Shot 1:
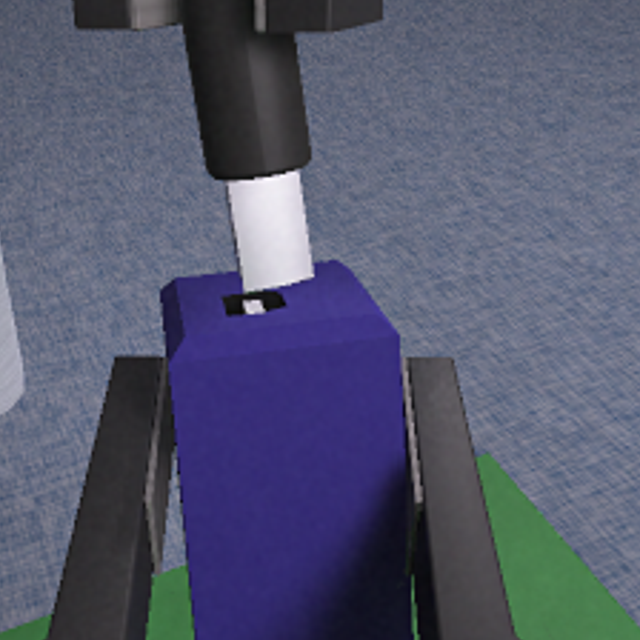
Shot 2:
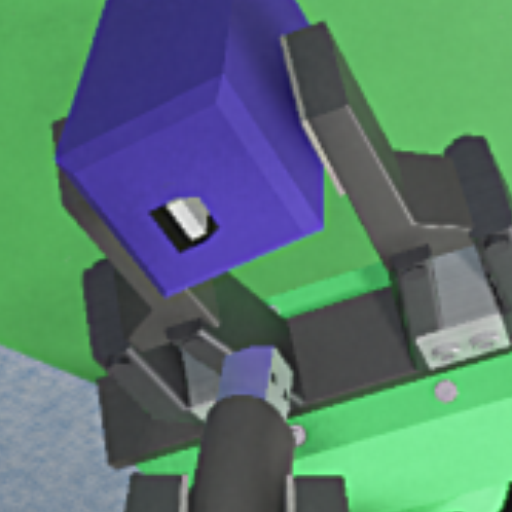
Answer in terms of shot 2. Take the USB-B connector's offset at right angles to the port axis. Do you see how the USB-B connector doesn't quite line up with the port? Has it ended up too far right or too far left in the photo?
It's ended up too far right.
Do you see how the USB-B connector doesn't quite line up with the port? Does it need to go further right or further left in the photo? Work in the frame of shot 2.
It needs to go further left.
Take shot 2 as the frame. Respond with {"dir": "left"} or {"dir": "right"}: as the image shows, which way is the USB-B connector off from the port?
{"dir": "right"}
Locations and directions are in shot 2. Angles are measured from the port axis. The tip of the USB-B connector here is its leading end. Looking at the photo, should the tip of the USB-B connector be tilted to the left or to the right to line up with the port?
To the left.
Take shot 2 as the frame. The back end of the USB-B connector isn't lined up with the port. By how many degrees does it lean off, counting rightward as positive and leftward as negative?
-4°
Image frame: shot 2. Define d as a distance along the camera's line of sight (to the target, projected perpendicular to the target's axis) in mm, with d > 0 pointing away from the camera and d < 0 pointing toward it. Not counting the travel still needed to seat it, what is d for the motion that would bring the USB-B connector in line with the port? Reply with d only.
-16.9
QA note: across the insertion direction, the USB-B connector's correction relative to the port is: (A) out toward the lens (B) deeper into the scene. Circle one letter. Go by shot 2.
A
